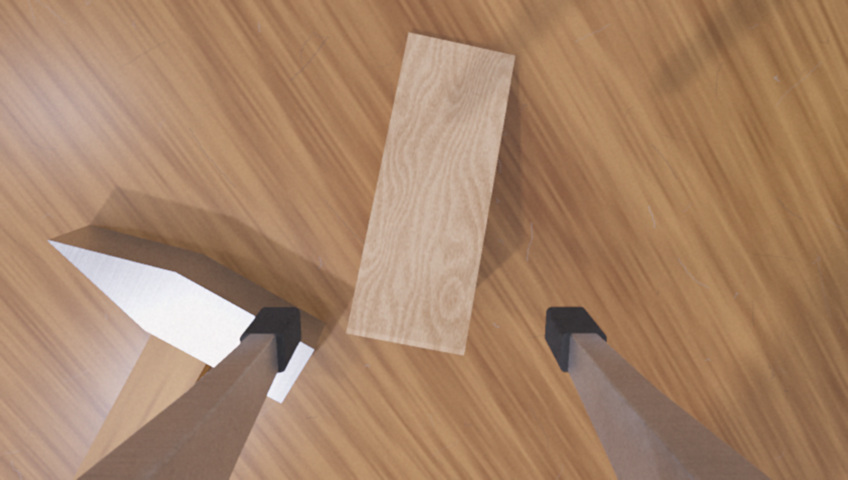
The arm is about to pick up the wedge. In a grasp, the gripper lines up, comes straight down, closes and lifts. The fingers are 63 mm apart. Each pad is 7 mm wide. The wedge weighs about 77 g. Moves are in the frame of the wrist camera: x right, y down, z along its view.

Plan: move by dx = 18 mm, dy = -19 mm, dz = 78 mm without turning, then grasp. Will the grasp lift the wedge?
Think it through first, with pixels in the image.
Open fingertips: [390, 246] and [547, 246]
Their height above the table: 22 mm
Way in: a finger hits the wedge at [362, 269].
Answer: No

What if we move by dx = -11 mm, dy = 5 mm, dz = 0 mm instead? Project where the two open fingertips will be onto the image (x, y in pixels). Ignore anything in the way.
[259, 343] and [503, 343]

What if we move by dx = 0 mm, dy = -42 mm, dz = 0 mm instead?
[301, 161] and [544, 161]

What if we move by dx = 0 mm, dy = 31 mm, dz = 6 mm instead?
[305, 435] and [540, 435]

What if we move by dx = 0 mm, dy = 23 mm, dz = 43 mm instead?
[329, 373] and [517, 372]

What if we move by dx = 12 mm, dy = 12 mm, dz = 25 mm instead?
[360, 352] and [568, 352]

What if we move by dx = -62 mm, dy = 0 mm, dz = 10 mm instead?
[87, 318] and [314, 318]

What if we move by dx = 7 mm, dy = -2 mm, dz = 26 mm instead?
[344, 305] and [550, 305]
